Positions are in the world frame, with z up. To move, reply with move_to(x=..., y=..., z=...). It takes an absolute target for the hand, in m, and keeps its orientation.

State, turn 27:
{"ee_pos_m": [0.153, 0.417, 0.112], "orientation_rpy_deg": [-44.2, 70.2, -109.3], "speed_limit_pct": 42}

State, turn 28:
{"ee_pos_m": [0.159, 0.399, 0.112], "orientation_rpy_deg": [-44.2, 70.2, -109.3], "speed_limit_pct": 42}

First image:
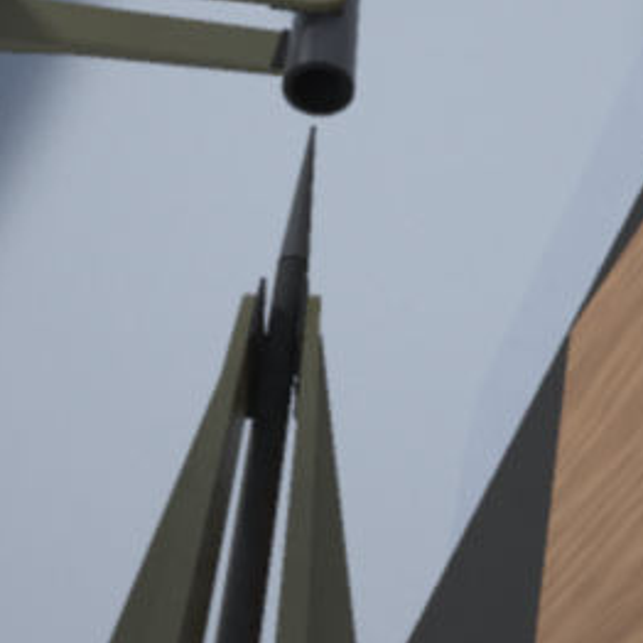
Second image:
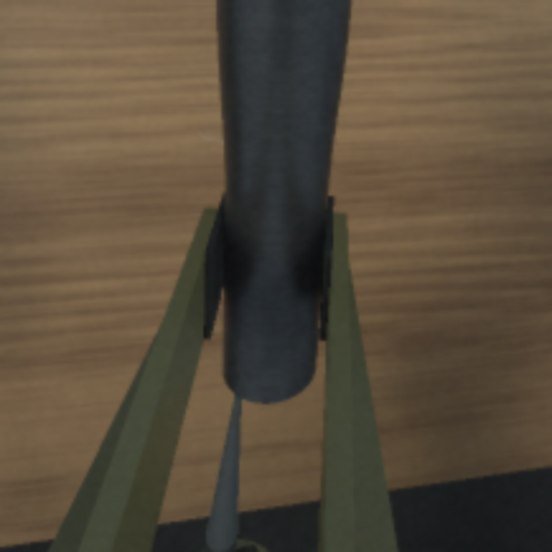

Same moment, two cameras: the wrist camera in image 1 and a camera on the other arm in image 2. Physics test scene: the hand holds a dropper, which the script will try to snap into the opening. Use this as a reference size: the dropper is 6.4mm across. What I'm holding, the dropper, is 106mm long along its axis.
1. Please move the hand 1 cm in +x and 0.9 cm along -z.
move_to(x=0.169, y=0.399, z=0.103)
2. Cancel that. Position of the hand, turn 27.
[0.153, 0.417, 0.112]
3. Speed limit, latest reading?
42%
